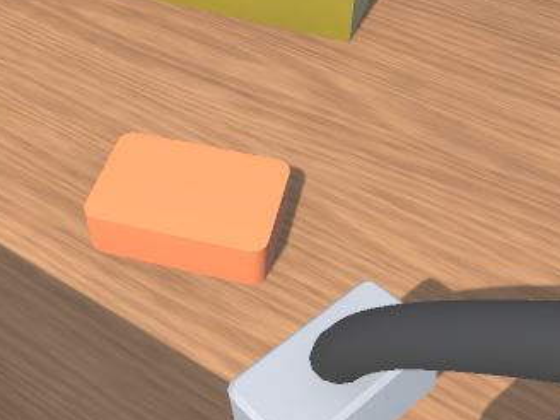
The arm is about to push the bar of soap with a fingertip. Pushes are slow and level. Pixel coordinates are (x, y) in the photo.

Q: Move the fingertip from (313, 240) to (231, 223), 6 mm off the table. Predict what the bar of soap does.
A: It slides along with almost no turn.
